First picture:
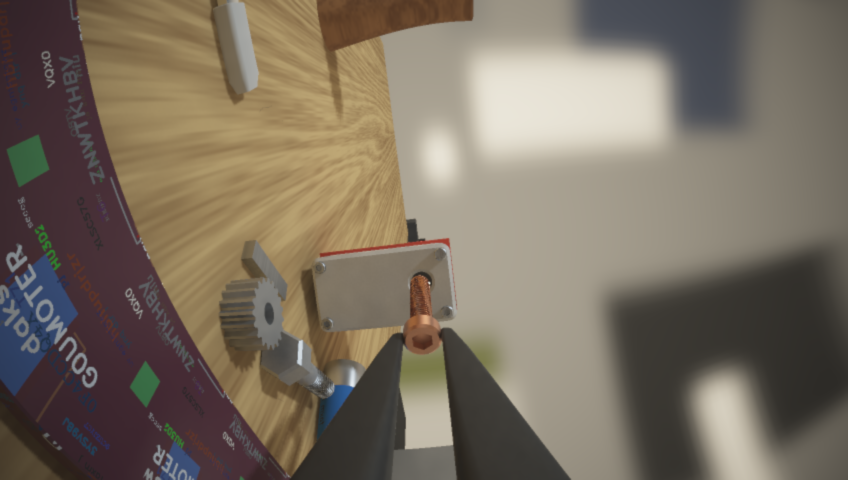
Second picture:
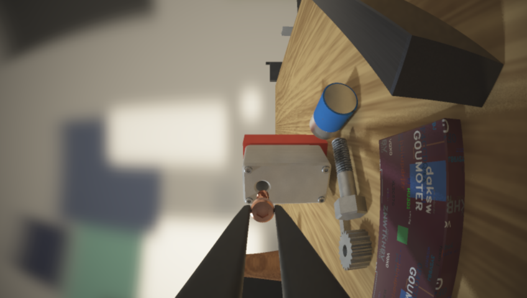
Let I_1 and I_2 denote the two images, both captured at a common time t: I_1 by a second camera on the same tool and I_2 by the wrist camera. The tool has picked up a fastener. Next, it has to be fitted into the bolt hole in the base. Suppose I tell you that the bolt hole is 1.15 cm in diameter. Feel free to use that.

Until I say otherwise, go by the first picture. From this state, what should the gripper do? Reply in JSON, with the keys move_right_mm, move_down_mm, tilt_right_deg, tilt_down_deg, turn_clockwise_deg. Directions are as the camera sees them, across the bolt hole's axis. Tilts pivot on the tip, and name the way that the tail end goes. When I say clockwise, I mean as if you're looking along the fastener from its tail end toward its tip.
{"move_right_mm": 0.6, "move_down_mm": 0.7, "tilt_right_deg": -3, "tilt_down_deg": -21, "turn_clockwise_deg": 0}
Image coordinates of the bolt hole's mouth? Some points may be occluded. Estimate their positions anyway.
(421, 282)
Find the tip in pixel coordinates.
(419, 283)
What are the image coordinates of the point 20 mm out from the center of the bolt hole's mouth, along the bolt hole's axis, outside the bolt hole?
(420, 287)
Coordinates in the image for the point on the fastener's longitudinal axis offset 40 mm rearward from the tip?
(421, 329)
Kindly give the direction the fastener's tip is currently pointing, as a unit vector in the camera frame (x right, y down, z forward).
[-0.03, -0.36, 0.93]
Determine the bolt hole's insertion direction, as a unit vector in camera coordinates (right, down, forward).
[0.02, 0.00, 1.00]
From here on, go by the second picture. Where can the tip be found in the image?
(262, 195)
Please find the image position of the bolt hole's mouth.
(262, 187)
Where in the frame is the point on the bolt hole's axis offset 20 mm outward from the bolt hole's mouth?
(262, 200)
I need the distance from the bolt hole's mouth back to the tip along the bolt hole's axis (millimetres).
12.0 mm
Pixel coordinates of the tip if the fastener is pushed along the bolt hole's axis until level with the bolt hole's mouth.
(262, 188)
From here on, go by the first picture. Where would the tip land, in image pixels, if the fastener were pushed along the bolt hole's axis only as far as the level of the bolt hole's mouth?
(420, 281)
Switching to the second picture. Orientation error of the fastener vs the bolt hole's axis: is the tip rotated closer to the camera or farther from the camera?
farther
